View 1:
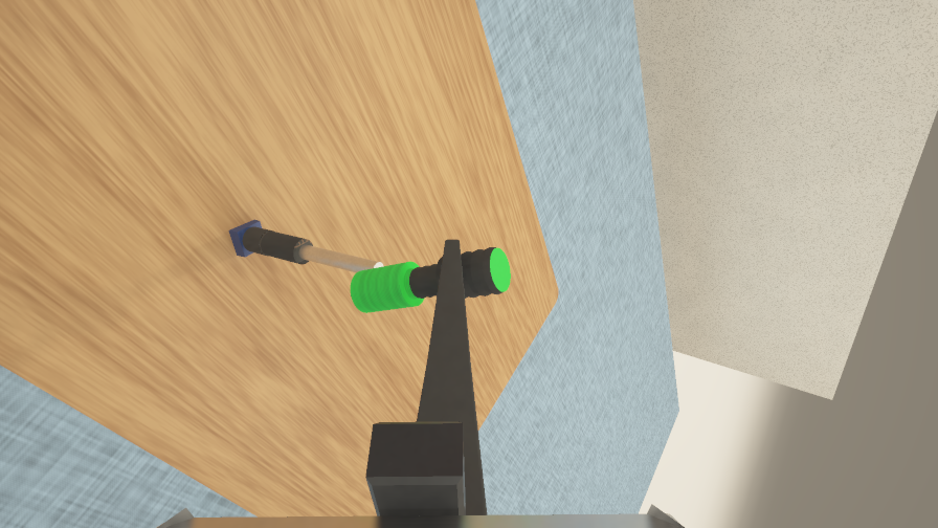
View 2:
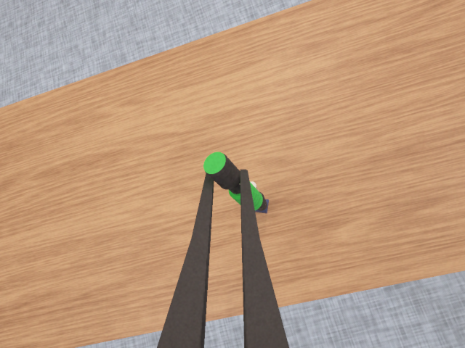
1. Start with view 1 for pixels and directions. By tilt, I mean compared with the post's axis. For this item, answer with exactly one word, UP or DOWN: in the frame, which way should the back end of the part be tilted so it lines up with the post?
DOWN

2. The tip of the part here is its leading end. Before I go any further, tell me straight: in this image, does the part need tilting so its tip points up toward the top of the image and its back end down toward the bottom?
Yes

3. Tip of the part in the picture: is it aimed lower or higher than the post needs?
lower

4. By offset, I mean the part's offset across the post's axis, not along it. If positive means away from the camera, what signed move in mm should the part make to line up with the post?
+7.0 mm

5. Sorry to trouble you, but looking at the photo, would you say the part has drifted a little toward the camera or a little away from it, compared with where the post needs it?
toward

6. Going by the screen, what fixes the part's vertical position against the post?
Bring it higher

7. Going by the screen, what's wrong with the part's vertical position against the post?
It's low

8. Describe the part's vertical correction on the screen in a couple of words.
Move it up
